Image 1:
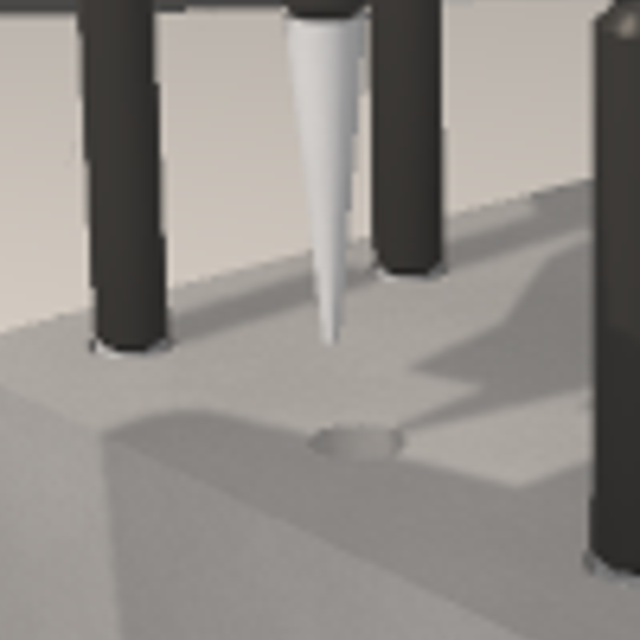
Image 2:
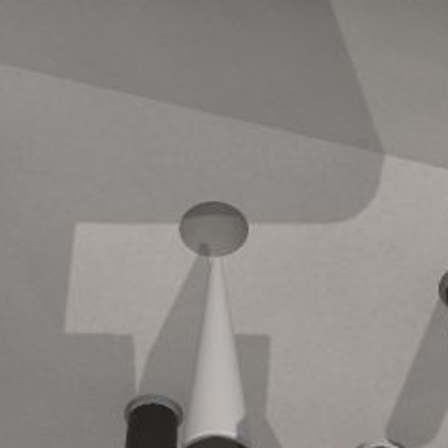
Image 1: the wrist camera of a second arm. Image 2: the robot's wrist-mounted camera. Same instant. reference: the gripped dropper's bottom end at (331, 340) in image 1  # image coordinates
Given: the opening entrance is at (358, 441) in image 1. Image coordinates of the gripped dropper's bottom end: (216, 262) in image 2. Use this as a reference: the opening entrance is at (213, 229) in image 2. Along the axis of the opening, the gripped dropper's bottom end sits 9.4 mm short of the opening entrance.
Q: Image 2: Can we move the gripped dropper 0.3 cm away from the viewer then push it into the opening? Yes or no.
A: Yes. It's already straight, so go ahead.
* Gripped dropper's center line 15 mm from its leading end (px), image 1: (328, 158)
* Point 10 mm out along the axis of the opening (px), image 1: (355, 325)
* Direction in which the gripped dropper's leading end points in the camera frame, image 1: [0.04, 0.96, 0.27]
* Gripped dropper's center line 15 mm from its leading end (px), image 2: (216, 361)
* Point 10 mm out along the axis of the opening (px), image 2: (212, 284)
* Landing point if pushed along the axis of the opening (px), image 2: (217, 211)
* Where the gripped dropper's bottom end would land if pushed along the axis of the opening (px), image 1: (334, 450)
